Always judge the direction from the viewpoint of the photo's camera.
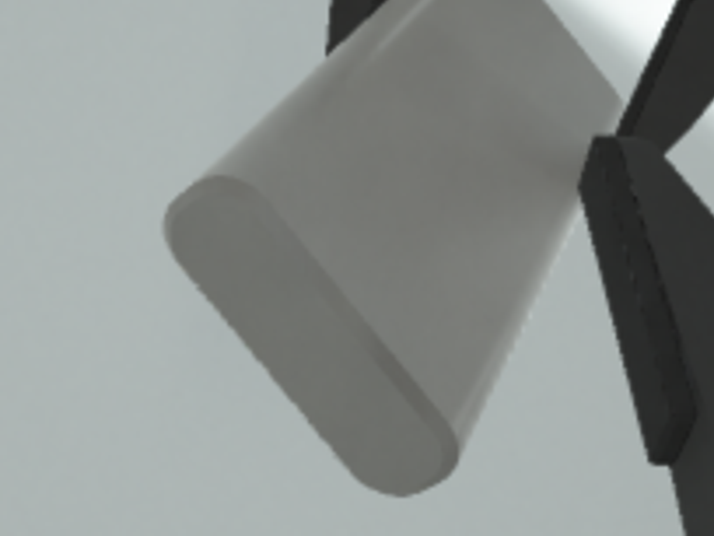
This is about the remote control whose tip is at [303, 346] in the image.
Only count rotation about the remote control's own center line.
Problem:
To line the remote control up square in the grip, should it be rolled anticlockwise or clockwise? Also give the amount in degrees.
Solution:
32° anticlockwise
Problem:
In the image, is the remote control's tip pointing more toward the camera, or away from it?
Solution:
Toward
